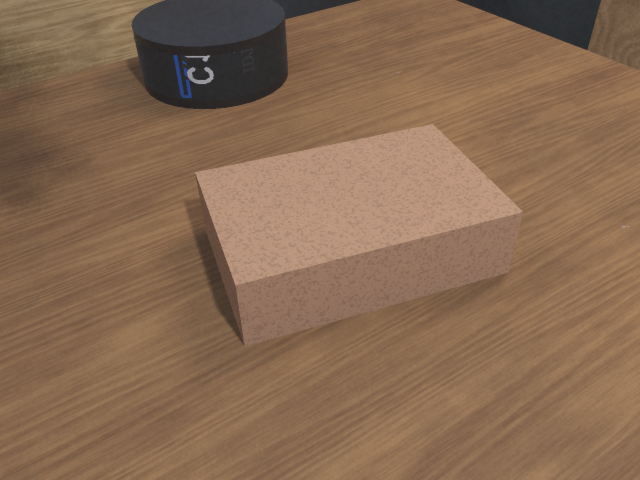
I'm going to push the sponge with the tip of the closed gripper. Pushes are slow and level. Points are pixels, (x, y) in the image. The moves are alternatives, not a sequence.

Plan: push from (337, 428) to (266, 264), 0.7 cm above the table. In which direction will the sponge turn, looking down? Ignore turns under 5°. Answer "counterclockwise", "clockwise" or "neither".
clockwise

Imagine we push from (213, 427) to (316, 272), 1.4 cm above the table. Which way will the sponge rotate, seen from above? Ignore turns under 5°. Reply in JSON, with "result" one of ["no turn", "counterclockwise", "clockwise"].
{"result": "clockwise"}

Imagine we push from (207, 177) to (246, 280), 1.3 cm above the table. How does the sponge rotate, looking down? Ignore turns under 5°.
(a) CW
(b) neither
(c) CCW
c

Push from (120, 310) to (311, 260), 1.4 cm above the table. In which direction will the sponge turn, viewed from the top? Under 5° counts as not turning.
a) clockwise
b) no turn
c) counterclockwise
c

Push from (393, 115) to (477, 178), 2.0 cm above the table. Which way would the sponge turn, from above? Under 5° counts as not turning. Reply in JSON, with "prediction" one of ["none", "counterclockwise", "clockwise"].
{"prediction": "clockwise"}

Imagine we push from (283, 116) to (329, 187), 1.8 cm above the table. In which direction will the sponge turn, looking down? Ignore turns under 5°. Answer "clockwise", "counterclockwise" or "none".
none
